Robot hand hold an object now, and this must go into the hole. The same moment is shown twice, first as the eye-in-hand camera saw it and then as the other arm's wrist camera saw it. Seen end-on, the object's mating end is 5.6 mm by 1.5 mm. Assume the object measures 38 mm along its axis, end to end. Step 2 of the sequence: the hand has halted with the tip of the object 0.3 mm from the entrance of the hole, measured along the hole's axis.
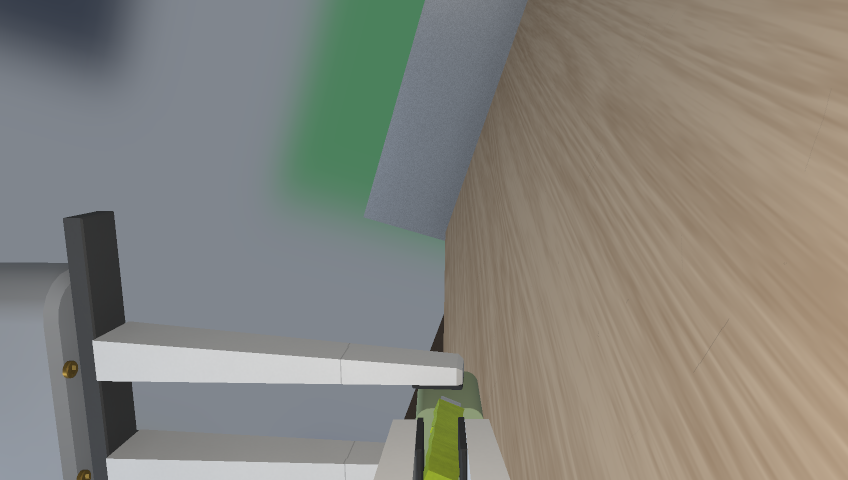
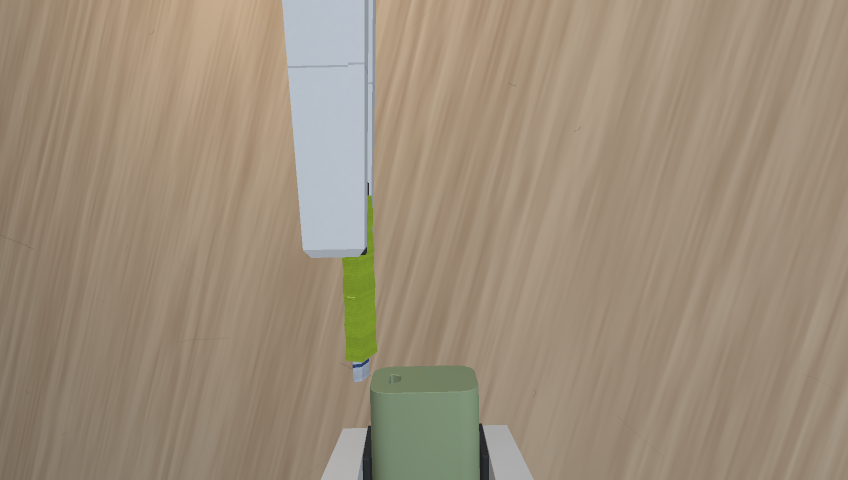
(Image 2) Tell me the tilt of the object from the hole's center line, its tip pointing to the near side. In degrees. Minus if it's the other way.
-4
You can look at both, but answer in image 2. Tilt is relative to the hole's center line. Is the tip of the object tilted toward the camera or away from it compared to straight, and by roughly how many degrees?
Away from the camera, 4°
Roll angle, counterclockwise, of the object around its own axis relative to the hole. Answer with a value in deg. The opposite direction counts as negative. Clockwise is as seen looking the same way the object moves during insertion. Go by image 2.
-22
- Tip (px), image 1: (450, 401)
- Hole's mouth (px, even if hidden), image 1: (450, 425)
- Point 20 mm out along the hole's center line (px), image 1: (452, 466)
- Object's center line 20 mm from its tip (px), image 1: (445, 439)
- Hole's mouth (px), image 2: (395, 378)
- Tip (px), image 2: (362, 377)
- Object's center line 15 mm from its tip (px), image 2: (360, 307)
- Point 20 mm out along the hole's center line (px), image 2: (392, 283)
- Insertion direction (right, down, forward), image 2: [0.02, 1.00, 0.08]
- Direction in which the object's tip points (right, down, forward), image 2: [0.02, 0.99, 0.15]
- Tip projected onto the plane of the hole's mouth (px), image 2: (362, 379)
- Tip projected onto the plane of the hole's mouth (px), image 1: (450, 401)
